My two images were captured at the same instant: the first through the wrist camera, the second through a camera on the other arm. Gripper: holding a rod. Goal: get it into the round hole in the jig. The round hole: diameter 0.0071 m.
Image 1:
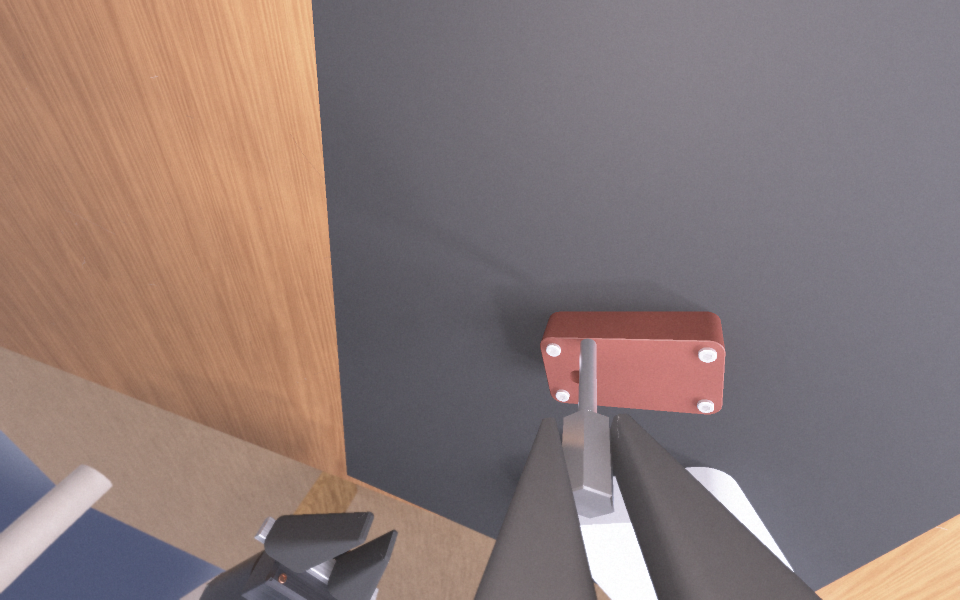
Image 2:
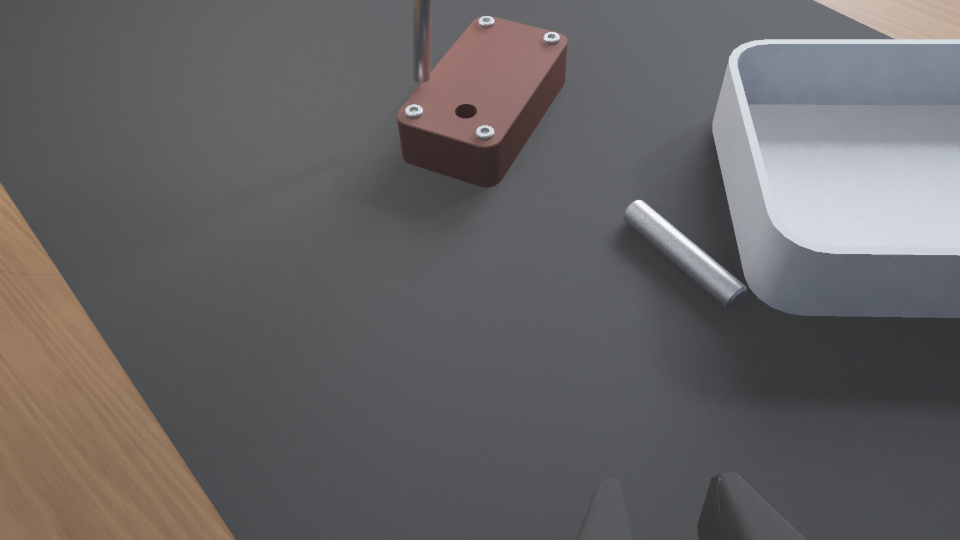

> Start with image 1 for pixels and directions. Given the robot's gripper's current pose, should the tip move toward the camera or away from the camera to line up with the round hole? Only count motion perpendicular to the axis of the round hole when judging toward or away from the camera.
away
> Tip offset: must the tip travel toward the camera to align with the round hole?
no
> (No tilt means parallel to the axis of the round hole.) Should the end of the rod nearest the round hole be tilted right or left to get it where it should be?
right
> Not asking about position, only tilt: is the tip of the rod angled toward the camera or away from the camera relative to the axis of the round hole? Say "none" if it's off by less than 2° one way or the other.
none
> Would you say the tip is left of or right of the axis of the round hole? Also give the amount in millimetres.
1.0 mm right
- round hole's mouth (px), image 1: [578, 377]
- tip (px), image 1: [588, 344]
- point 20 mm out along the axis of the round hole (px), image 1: [569, 415]
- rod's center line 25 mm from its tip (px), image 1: [587, 396]
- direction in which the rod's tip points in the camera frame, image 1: [0.20, -0.59, 0.78]
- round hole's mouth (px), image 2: [465, 111]
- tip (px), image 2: [421, 77]
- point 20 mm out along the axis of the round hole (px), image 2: [463, 58]
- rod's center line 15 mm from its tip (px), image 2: [421, 35]
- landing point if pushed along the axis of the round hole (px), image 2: [422, 84]
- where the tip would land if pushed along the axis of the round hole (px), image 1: [589, 340]
